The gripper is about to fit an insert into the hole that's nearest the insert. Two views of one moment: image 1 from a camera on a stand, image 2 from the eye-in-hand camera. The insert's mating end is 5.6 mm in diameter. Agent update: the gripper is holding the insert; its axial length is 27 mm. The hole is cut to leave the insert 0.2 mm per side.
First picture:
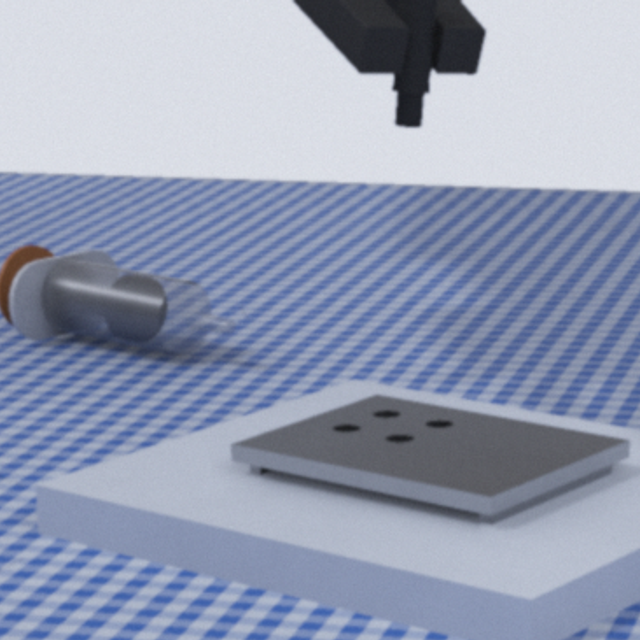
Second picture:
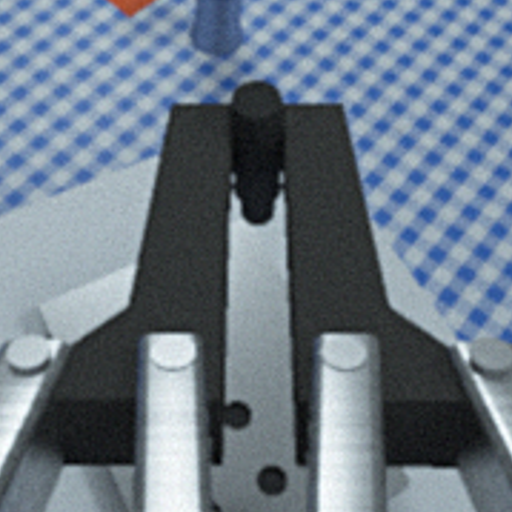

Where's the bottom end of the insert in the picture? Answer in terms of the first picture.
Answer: [408, 125]

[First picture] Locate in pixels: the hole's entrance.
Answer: [399, 438]

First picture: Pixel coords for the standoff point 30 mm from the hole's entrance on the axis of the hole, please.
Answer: [399, 297]

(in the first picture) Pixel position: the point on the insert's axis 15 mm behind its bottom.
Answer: [413, 49]

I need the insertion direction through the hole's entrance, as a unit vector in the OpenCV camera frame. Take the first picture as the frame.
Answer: [0.02, 0.94, 0.34]

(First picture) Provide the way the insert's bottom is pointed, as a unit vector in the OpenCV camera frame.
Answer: [-0.06, 0.94, 0.35]

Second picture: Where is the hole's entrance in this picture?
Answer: [237, 415]

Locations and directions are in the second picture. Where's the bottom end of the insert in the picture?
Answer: [257, 212]

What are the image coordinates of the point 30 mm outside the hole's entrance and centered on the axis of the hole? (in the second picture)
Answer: [246, 343]

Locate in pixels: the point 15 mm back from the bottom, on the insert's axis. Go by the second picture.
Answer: [257, 152]

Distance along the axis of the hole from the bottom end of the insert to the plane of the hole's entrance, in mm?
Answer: 65 mm

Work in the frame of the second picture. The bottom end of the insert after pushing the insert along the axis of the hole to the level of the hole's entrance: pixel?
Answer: [235, 395]

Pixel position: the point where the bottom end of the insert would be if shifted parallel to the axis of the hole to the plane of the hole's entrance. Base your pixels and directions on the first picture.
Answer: [409, 443]

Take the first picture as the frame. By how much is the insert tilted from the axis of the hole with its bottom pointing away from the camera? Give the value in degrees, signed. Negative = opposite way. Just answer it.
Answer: 0

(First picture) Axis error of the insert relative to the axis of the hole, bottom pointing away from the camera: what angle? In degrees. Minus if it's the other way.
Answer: 0

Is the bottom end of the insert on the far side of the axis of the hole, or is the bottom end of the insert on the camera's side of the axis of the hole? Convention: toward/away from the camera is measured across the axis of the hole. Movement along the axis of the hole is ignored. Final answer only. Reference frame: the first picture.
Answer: camera's side

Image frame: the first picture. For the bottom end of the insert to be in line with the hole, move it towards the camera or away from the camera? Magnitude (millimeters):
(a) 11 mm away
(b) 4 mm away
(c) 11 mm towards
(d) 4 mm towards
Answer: b

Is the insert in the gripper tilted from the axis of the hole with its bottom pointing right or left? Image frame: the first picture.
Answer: left

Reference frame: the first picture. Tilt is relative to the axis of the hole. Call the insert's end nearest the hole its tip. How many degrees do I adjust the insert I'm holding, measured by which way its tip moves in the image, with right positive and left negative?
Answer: 4°

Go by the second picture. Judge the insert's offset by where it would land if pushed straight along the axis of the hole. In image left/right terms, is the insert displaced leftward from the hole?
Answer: Yes

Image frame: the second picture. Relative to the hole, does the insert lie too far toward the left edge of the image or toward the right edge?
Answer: It lies too far toward the left edge.
